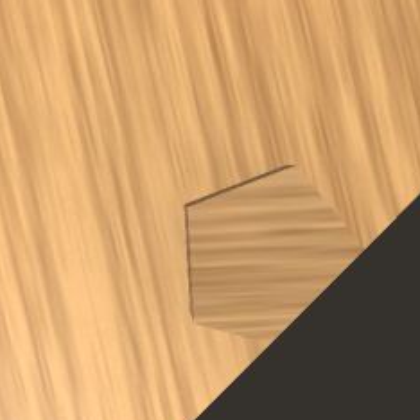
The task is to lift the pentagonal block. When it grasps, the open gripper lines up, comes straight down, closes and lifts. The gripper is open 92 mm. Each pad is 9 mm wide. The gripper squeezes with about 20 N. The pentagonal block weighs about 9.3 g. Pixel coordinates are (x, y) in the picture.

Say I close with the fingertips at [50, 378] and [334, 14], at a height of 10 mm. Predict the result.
It slips out as the fingers close.
